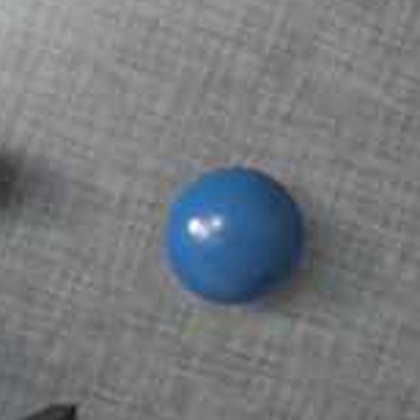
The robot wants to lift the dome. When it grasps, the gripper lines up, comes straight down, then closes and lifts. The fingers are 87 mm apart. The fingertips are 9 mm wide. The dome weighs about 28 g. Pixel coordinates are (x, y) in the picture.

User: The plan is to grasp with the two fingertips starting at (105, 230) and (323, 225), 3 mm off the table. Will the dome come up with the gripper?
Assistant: Yes.
